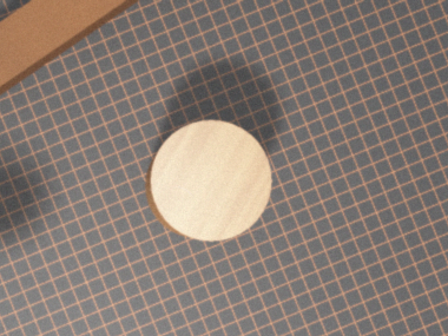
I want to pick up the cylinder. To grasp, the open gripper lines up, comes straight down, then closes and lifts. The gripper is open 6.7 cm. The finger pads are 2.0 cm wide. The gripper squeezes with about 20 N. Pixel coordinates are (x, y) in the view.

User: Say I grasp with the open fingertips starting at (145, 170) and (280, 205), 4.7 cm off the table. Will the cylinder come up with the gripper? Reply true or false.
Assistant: true
